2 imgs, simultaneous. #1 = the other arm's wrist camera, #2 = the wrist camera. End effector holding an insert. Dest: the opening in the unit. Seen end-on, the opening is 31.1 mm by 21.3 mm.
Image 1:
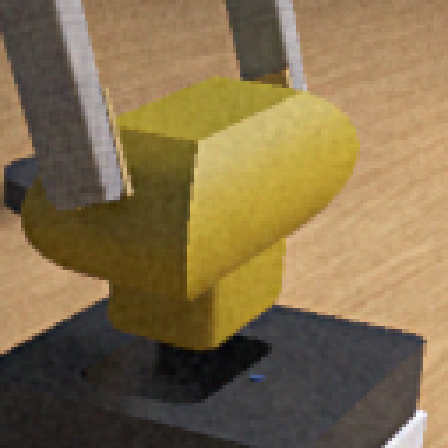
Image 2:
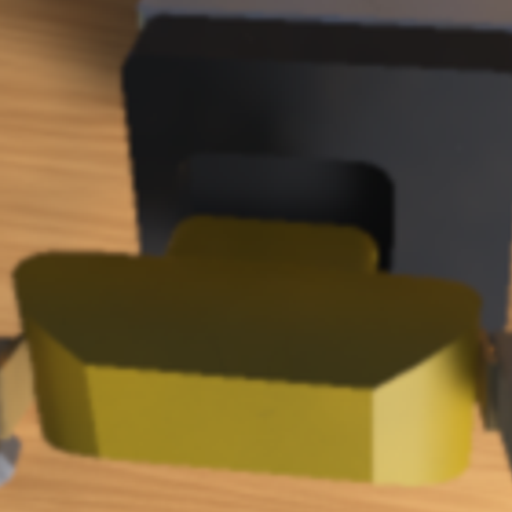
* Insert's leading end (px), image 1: [197, 311]
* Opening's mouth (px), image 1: [179, 360]
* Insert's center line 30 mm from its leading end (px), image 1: [206, 118]
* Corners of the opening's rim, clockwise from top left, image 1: [69, 378], [167, 318], [282, 344], [192, 409]
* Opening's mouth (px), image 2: [286, 221]
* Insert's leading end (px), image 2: [277, 272]
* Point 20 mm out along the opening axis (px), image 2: [265, 303]
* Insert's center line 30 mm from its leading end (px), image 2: [234, 415]
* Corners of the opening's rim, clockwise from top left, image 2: [173, 150], [396, 162], [393, 288], [184, 275]
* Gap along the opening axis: 8.9 mm
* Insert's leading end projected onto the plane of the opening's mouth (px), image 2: [286, 237]
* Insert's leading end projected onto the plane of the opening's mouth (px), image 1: [194, 364]

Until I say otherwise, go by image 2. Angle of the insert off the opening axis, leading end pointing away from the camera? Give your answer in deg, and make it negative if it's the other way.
-2

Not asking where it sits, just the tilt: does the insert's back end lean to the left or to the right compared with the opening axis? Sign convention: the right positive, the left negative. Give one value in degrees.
-1

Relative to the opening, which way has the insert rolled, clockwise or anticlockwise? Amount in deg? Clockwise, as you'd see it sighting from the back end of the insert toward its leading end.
0°

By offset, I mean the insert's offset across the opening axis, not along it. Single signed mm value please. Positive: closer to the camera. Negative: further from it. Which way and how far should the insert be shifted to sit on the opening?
2.7

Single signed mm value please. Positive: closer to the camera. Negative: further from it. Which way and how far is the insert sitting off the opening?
-2.7

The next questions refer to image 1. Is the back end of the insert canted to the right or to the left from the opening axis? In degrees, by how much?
0°
